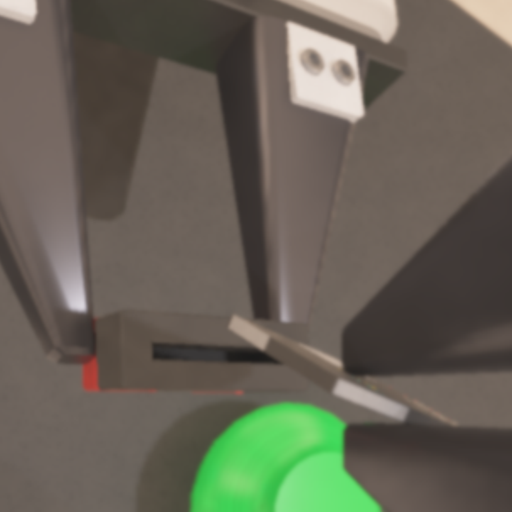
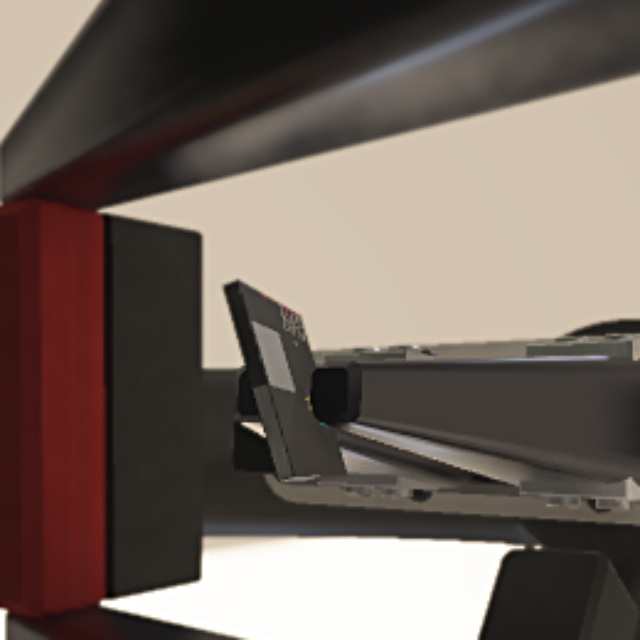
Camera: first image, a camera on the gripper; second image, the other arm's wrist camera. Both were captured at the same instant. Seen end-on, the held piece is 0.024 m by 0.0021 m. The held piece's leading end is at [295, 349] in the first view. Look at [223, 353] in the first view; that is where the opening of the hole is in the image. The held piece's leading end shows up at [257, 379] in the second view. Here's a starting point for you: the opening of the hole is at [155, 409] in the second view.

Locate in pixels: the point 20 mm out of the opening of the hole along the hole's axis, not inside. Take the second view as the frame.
[263, 408]
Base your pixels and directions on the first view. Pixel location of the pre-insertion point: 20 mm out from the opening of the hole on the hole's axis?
[280, 347]
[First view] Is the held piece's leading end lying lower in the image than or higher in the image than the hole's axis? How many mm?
lower, 0.5 mm
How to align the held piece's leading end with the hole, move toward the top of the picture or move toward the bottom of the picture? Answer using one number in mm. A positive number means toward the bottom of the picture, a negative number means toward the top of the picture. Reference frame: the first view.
-0.5
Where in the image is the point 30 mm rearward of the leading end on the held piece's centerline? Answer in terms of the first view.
[401, 411]
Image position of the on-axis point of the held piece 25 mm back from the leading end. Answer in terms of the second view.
[306, 393]
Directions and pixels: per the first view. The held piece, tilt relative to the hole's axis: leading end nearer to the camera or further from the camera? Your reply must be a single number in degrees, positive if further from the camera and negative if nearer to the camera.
6
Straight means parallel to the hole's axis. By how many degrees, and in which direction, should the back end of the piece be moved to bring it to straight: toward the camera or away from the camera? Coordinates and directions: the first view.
6°, away from the camera
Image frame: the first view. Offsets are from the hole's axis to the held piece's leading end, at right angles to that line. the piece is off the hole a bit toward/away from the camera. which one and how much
away, 3.3 mm
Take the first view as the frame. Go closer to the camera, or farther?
Closer.
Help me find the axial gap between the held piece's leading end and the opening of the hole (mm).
18.8 mm
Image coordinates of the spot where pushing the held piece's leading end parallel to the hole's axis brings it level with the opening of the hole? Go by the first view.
[241, 354]
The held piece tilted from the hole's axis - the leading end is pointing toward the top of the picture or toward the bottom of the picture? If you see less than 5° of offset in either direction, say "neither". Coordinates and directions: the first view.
up
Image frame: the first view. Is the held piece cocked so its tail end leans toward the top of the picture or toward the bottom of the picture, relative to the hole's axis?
down
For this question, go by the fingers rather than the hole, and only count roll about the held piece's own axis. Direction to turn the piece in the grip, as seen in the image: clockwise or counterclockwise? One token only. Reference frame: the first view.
counterclockwise
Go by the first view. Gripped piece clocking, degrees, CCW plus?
-18°
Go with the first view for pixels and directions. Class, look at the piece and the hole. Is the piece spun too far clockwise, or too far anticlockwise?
clockwise
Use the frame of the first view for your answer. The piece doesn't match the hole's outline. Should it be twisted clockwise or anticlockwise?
anticlockwise
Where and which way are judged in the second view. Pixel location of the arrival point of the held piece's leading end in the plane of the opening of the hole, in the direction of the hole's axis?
[154, 376]
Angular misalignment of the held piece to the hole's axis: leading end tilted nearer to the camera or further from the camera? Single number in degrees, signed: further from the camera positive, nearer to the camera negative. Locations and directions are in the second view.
-18
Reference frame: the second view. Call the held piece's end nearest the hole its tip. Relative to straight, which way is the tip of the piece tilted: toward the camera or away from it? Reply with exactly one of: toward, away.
toward
